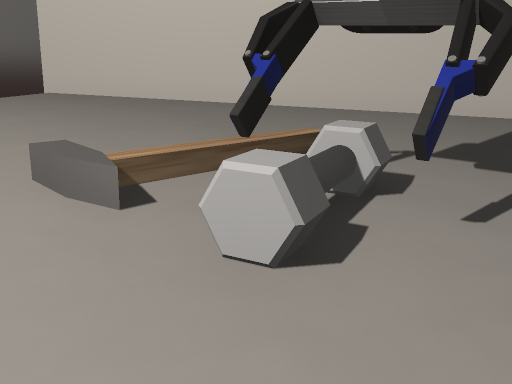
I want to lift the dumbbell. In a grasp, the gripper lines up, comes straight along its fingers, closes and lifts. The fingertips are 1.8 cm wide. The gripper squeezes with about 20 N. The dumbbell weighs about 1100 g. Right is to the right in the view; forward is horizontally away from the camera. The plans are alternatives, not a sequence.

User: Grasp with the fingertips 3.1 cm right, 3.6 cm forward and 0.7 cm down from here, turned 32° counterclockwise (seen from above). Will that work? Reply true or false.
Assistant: false

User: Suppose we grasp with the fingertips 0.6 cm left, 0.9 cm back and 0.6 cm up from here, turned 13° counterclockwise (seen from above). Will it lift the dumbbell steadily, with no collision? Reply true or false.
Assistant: false

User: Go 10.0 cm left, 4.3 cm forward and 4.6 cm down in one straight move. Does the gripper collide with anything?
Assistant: Yes.

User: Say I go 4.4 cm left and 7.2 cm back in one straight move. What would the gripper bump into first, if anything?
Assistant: Nothing
